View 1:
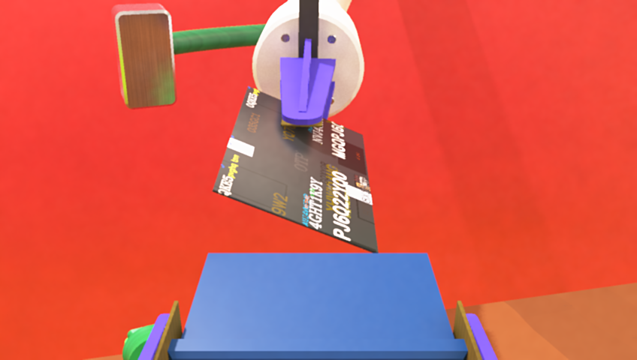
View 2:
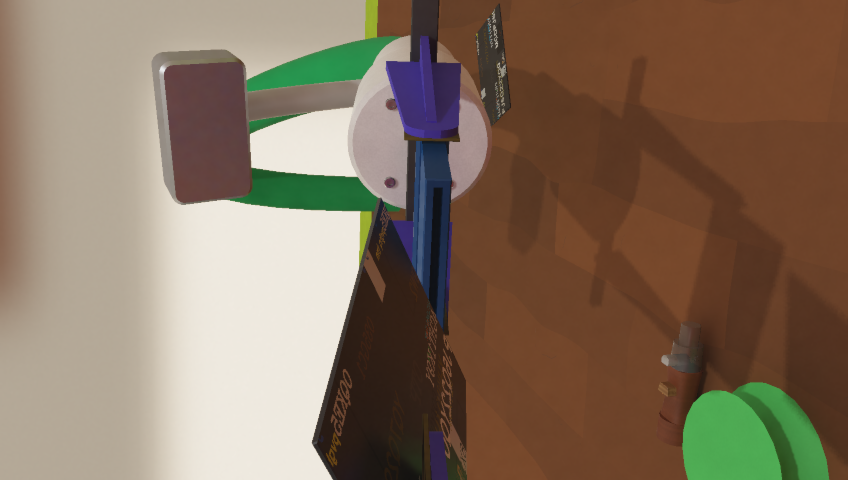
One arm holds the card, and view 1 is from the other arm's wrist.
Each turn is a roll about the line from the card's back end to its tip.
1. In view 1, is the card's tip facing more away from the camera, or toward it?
Toward

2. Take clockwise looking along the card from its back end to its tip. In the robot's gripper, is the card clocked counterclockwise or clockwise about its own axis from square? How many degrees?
23 deg counterclockwise

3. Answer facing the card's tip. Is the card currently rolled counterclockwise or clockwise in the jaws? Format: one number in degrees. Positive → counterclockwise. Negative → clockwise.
-23
